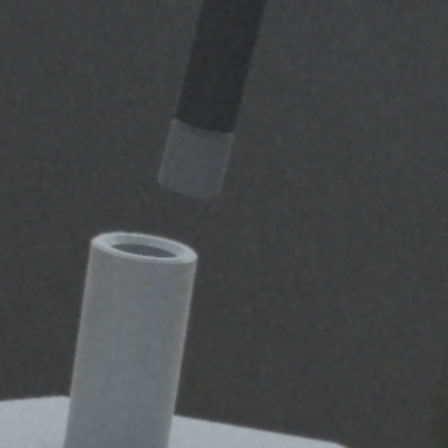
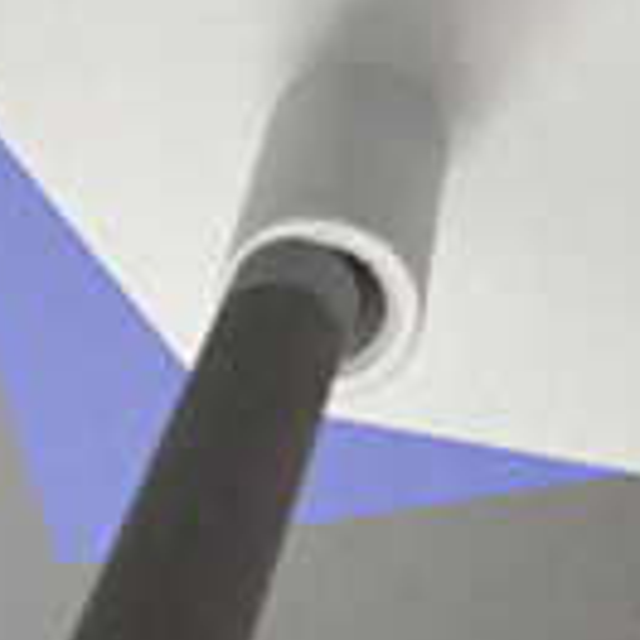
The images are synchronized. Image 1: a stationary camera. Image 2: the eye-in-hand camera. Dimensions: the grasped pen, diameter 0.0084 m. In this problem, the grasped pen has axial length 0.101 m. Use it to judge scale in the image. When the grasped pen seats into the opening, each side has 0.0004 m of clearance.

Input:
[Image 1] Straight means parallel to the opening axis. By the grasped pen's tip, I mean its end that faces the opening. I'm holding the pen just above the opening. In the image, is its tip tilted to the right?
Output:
No

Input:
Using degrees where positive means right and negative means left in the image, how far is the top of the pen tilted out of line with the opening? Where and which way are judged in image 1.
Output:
5°

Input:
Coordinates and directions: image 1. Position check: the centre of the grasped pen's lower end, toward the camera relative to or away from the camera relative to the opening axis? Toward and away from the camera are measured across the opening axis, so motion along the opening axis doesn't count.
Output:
Toward

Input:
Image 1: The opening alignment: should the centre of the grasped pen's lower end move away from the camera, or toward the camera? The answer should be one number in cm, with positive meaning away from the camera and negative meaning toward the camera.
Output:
0.3

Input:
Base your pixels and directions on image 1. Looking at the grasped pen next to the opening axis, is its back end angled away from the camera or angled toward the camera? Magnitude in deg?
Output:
Toward, 3°

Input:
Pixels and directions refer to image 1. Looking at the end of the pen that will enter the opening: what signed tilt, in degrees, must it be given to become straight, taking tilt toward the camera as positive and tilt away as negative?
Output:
3°
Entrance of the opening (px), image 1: [144, 246]
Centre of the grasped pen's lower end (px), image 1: [186, 194]
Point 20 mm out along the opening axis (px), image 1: [165, 101]
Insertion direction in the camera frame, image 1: [-0.16, 0.94, 0.29]
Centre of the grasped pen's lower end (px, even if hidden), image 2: [295, 291]
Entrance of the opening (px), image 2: [319, 310]
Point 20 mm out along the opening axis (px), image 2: [288, 445]
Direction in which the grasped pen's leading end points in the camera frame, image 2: [0.01, -0.38, 0.93]
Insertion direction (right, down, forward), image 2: [-0.01, -0.47, 0.88]
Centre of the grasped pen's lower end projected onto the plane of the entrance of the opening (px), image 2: [309, 238]
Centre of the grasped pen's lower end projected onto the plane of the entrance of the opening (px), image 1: [177, 256]

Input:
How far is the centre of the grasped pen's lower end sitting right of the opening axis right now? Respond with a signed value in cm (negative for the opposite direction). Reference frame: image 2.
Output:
-0.2

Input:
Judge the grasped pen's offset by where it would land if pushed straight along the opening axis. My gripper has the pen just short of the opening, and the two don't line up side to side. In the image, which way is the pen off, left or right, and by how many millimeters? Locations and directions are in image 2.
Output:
Left, 2 mm
